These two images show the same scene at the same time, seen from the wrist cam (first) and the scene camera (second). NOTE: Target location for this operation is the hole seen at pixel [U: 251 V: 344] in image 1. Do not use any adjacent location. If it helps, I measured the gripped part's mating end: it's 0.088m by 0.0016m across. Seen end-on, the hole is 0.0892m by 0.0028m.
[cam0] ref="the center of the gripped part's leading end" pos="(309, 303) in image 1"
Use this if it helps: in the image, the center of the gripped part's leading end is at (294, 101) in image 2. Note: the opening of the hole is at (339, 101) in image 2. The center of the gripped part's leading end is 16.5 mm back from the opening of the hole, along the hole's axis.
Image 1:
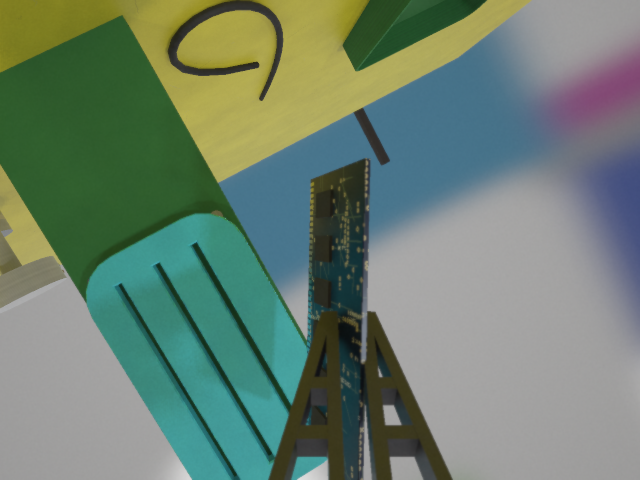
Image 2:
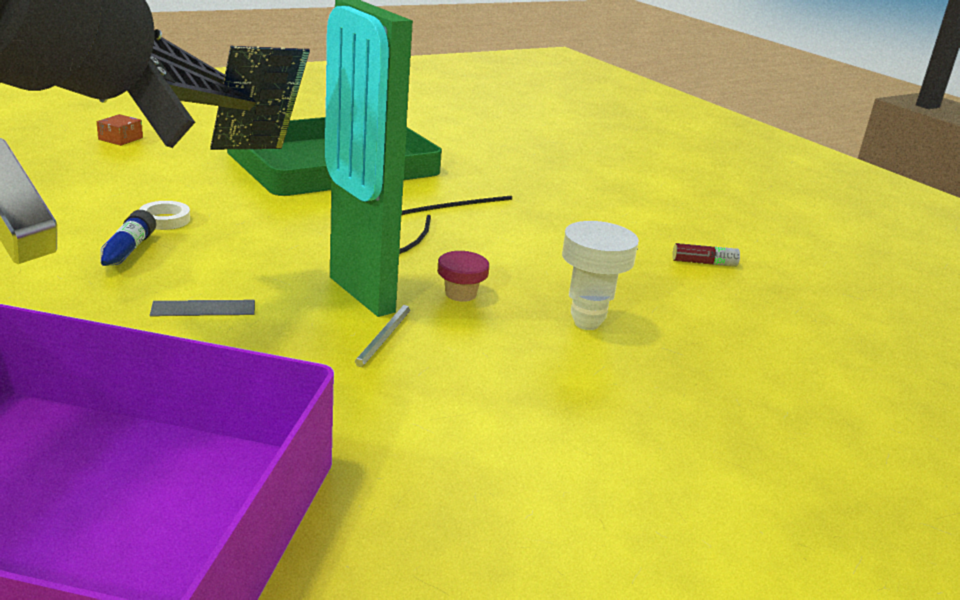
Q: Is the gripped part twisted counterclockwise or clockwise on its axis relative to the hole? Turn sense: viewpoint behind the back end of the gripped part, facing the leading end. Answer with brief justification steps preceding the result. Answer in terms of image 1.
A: Across its leading end, its midline runs from (307, 420) to (312, 185)
Matched to the hole, that would run from (362, 399) to (252, 199)
So it's rolled about 31° clockwise
Answer: clockwise
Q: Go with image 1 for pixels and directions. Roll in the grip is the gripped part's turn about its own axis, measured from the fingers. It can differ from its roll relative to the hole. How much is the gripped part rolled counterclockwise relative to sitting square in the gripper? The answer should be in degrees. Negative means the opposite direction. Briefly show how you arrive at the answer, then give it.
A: Across its leading end, its midline runs from (307, 420) to (312, 185)
Square in the fingers, that would run from (309, 420) to (309, 185)
So it's rolled about 1° clockwise
Answer: -1
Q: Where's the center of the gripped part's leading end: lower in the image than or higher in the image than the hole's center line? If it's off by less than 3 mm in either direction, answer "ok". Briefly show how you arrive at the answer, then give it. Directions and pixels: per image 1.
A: Leading end at (309, 303), hole at (251, 344)
Gap along the axis ≈ 16.5 mm
Pushed straight in, it lands at (304, 295)
Its miss has a component of 46.9 px up in the image
Scale that way ≈ 2.55 px/mm
Offset = 46.9 / 2.55 = 18.4 mm
Answer: higher
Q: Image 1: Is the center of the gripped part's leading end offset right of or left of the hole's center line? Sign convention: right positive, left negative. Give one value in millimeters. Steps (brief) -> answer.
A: Leading end at (309, 303), hole at (251, 344)
Gap along the axis ≈ 16.5 mm
Pushed straight in, it lands at (304, 295)
Its miss has a component of 53.4 px right
Scale that way ≈ 2.58 px/mm
Offset = 53.4 / 2.58 = 20.7 mm
Answer: 20.7
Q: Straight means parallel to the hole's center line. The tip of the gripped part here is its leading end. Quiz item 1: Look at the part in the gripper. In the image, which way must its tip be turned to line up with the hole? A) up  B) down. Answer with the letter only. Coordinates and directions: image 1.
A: A
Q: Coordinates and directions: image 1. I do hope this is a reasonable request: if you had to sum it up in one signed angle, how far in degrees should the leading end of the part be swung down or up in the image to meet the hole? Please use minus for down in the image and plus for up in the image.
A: +2°
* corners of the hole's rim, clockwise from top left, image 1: (191, 247), (197, 244), (308, 435), (302, 439)
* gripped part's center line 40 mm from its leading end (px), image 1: (353, 324)
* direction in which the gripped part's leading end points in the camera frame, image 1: [-0.32, -0.01, 0.95]
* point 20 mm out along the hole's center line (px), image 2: (310, 104)
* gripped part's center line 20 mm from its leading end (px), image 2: (263, 101)
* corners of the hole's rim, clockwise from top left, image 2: (339, 29), (342, 30), (338, 168), (336, 167)
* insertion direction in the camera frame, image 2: [0.80, -0.21, 0.56]
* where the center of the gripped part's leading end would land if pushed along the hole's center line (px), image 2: (318, 99)
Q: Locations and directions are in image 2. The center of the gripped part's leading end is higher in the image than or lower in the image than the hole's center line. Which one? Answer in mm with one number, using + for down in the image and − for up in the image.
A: -2.6
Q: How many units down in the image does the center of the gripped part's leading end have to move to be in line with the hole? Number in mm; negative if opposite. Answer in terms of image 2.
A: 2.6
